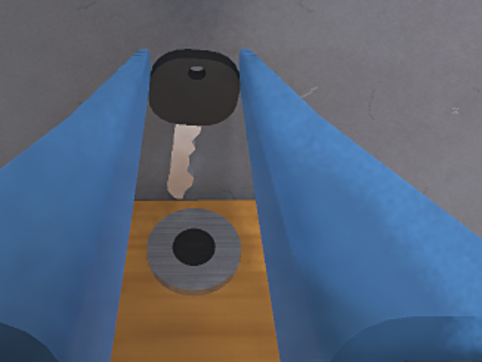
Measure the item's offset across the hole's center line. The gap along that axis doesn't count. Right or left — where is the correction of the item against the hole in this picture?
Right
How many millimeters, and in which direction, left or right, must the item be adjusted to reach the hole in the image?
4.0 mm, right
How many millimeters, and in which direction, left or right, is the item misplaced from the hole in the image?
4.0 mm, left
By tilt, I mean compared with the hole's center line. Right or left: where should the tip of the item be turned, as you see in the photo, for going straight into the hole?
right
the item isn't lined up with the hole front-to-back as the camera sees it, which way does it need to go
forward, toward the camera
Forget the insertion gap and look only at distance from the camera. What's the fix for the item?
Move it toward the camera.
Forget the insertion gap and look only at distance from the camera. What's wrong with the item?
Too far from the camera.
